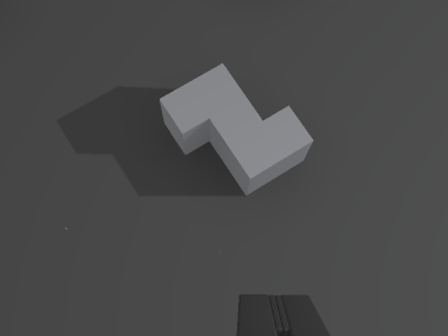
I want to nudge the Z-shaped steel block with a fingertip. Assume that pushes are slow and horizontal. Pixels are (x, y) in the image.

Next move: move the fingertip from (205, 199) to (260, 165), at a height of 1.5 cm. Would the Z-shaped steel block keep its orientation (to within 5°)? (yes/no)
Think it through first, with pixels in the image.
In the image, it goes mostly right.
The center of mass is at (234, 131).
The push's line passes below the center of mass.
Pushing right, below the center of mass, turns it counterclockwise.
Answer: no
